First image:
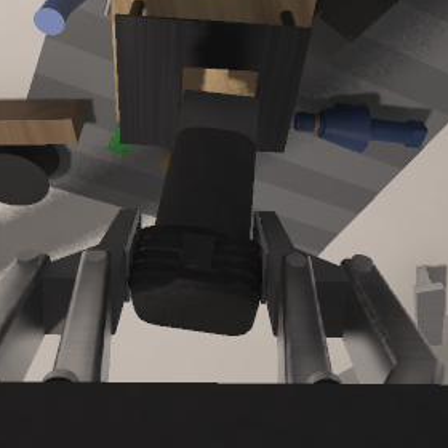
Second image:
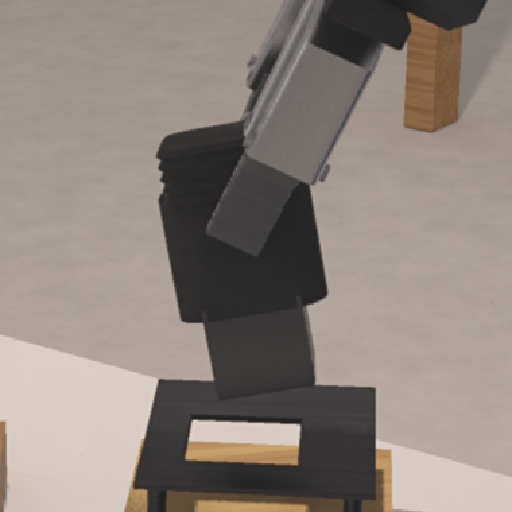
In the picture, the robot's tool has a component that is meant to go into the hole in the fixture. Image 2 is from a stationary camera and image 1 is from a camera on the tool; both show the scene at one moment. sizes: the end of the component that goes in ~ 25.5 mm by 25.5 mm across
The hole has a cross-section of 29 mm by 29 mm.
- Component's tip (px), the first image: (220, 116)
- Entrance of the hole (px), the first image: (217, 100)
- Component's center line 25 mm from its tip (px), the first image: (212, 175)
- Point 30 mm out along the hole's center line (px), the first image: (219, 154)
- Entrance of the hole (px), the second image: (243, 438)
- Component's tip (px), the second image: (267, 380)
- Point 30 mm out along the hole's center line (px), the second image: (245, 332)
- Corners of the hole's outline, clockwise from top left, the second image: (192, 414), (300, 419), (297, 463), (184, 459)
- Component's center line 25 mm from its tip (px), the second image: (251, 288)
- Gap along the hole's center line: 17 mm
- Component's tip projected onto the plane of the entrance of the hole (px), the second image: (266, 440)
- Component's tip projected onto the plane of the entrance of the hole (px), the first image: (219, 88)
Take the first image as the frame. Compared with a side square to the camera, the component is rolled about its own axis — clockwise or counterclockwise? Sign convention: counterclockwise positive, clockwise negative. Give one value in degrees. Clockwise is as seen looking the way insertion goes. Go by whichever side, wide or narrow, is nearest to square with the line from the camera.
3
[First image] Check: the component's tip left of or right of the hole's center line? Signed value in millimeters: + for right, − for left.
1
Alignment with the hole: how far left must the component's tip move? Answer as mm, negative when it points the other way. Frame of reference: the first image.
1
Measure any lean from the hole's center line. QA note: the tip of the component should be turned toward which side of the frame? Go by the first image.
Left
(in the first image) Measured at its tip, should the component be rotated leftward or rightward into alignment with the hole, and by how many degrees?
Leftward, 8°
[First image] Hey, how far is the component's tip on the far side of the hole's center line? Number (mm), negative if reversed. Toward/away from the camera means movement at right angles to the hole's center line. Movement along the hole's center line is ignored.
-6
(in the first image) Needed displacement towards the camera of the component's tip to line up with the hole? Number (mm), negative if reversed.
-6
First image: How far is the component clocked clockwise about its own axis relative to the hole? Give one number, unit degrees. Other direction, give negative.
-2
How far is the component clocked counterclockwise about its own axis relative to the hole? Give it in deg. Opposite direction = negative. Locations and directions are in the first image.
2
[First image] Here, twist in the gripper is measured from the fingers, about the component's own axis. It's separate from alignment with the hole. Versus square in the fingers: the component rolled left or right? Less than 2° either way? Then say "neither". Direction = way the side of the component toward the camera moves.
neither
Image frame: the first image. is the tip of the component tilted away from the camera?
no
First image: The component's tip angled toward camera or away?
toward
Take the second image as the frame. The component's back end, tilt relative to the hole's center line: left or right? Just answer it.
Left
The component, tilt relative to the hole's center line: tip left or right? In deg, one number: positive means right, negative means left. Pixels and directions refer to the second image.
11
